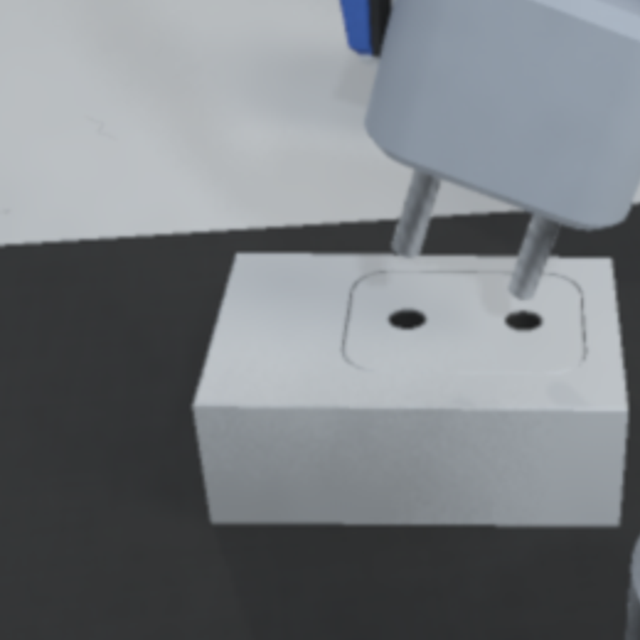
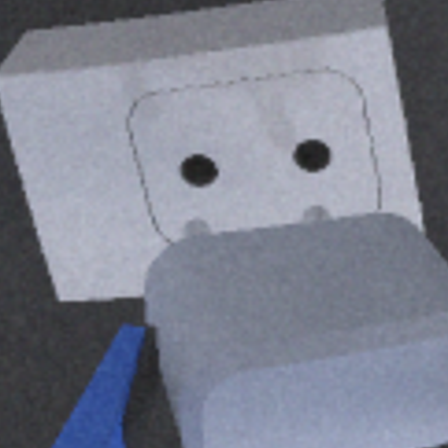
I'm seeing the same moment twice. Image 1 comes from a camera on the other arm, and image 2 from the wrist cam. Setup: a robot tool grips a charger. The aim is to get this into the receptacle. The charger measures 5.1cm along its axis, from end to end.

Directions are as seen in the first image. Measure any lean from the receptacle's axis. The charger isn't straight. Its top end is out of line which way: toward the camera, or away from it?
toward
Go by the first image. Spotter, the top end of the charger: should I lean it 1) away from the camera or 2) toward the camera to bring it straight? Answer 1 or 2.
1
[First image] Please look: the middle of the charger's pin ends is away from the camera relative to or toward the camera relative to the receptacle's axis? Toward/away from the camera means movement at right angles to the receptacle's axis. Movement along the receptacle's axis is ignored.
Toward
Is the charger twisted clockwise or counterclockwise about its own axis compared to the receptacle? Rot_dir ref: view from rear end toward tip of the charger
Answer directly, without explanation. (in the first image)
Clockwise
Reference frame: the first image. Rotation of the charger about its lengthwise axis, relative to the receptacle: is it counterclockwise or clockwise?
Clockwise
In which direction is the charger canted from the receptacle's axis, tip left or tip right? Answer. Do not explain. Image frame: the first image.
Left
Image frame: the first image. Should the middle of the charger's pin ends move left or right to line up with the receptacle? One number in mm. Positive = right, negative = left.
0
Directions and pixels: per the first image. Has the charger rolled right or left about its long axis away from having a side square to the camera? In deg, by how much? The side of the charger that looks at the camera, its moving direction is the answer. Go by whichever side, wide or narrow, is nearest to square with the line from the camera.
Left, 2°
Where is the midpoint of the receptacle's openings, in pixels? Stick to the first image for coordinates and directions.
[465, 320]
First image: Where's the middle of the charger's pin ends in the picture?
[462, 273]
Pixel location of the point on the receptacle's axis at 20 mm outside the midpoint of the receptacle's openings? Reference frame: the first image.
[464, 209]
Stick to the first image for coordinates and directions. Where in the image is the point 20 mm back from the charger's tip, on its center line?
[499, 161]
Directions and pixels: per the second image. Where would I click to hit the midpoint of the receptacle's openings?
[255, 164]
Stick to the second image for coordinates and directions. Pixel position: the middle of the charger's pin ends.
[255, 222]
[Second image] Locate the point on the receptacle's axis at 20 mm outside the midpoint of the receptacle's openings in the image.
[247, 222]
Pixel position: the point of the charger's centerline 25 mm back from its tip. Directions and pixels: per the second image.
[297, 303]
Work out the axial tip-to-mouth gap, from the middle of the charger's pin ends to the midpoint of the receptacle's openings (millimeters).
12 mm
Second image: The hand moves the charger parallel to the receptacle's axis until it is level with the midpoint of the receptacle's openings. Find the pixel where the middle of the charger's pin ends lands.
[259, 189]
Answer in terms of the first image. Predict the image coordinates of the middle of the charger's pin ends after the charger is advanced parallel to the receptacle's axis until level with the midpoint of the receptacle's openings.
[463, 336]
